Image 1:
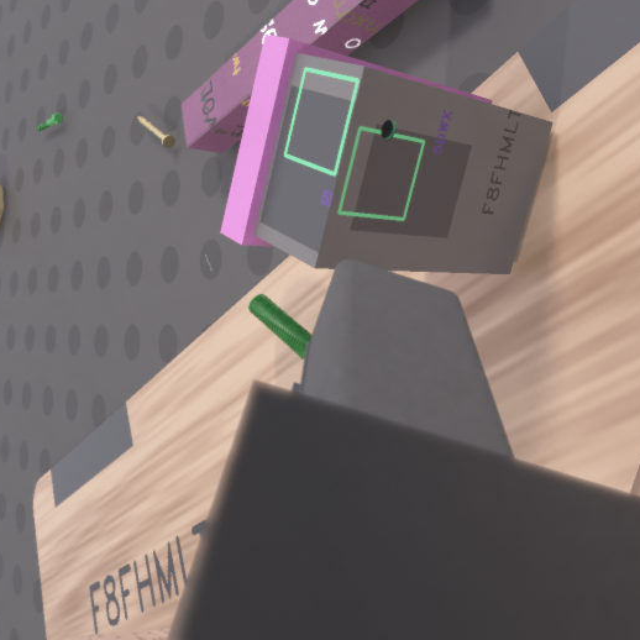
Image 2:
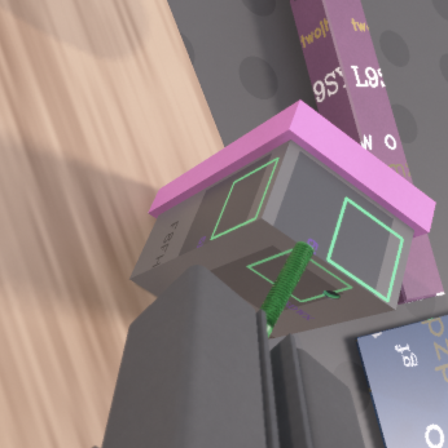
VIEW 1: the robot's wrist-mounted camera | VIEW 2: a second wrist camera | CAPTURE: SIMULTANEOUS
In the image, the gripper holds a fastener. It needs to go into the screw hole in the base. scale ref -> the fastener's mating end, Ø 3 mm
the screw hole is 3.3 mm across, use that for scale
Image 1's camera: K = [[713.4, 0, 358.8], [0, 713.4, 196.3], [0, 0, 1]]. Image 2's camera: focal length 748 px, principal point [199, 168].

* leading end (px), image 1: [257, 303]
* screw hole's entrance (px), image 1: [389, 129]
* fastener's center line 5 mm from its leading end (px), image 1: [279, 322]
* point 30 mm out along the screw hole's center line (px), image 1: [539, 172]
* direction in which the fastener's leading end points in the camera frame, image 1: [-0.65, -0.40, 0.65]
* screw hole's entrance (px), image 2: [331, 295]
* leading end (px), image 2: [305, 247]
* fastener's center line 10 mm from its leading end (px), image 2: [275, 302]
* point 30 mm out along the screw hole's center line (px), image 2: [288, 445]
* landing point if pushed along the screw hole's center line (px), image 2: [326, 182]
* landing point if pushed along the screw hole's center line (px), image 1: [212, 272]
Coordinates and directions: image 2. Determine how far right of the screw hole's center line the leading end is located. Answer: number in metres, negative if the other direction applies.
-0.0064
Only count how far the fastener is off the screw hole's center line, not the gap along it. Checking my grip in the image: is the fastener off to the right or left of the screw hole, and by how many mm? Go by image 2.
Left, 6.4 mm
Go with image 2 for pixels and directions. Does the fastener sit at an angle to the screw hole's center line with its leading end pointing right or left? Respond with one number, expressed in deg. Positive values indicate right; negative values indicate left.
9
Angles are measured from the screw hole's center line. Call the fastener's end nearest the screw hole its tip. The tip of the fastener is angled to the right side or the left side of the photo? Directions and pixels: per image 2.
It is angled to the right side.
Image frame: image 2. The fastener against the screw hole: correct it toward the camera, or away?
away
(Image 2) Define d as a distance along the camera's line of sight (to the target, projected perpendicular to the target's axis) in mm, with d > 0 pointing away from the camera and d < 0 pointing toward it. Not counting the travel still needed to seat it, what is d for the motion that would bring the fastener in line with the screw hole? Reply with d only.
36.5
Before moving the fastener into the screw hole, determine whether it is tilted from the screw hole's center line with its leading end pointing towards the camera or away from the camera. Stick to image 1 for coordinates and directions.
towards
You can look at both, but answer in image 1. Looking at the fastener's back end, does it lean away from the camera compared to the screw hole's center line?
yes
